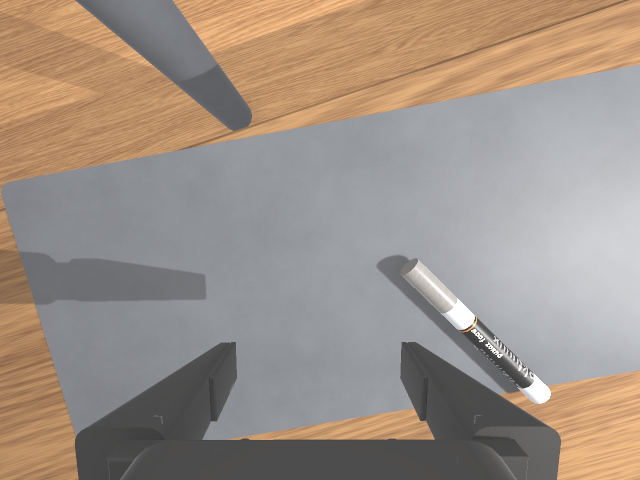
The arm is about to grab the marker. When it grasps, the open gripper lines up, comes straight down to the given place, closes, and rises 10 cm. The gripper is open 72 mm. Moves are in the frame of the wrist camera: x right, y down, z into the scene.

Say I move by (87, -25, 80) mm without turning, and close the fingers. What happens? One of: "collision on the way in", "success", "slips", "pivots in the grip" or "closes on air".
success
